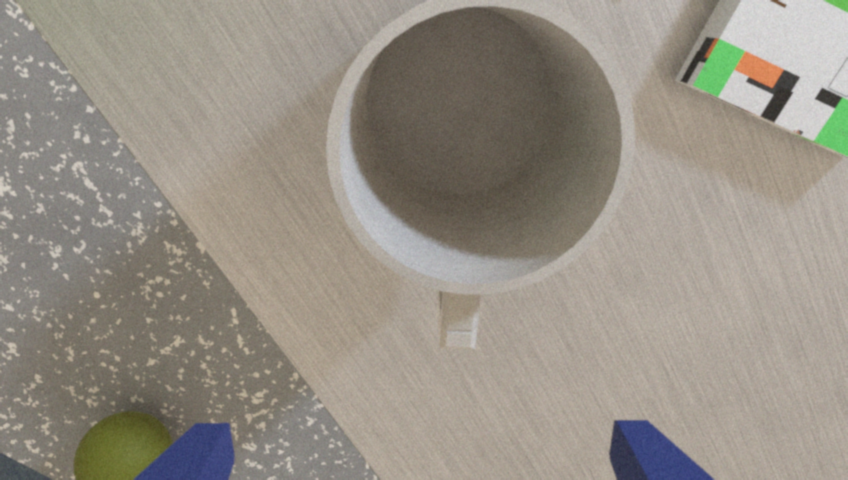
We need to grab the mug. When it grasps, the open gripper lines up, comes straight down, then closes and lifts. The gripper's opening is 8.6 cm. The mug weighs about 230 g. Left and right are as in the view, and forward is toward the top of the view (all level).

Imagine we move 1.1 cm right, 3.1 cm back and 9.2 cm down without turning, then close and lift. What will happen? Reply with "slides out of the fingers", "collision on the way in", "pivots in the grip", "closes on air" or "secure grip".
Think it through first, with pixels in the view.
Open fingertips: [339, 341] and [558, 340]
Their height above the table: 4.6 cm
Way in: clear.
Between the pads: nothing. They close 1.0 cm to the side of it.
Answer: closes on air
